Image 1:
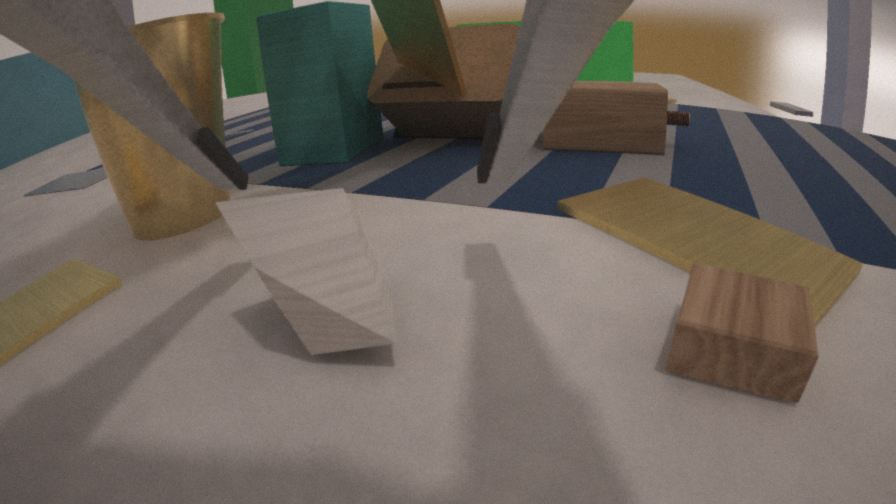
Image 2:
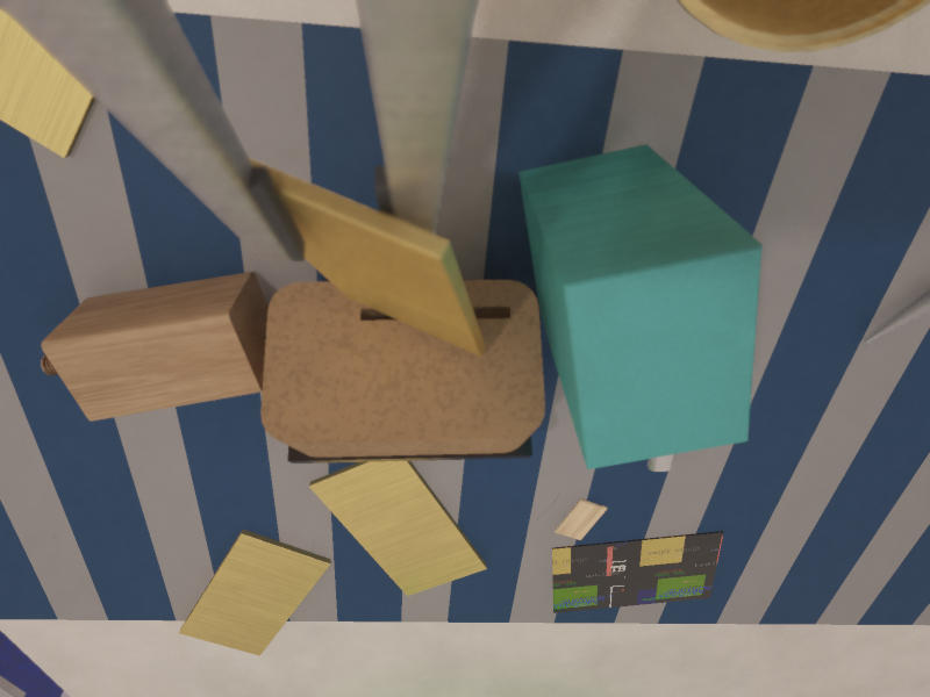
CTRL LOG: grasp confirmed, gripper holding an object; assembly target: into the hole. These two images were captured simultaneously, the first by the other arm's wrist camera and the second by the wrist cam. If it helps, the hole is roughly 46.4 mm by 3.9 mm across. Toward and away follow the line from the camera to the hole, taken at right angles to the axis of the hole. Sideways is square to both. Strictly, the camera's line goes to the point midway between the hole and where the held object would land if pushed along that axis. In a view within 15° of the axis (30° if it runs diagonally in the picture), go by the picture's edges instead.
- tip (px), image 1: [431, 76]
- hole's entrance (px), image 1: [420, 84]
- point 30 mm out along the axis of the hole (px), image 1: [395, 50]
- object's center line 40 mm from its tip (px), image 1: [410, 21]
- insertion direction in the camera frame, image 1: [0.35, 0.26, 0.90]
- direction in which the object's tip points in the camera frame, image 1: [0.20, 0.34, 0.92]
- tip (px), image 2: [415, 322]
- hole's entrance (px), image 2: [435, 313]
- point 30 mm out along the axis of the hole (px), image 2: [434, 275]
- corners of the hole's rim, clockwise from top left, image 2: [360, 308], [510, 306], [510, 318], [360, 320]
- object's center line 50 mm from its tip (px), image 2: [376, 273]
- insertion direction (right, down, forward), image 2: [-0.04, 0.28, 0.96]
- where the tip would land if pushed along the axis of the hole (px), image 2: [416, 324]
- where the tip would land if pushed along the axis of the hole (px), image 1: [432, 78]

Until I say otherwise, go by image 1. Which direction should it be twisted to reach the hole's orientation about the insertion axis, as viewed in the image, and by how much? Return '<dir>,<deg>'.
counterclockwise,27

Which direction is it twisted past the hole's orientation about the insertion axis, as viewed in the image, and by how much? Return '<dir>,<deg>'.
clockwise,27

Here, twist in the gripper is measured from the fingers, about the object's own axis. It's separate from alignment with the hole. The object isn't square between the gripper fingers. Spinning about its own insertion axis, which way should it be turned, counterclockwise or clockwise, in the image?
counterclockwise

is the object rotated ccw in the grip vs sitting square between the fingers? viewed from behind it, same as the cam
no

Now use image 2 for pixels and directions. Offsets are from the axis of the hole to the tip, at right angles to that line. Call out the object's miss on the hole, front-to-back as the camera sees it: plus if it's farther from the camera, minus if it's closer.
-3.0 mm
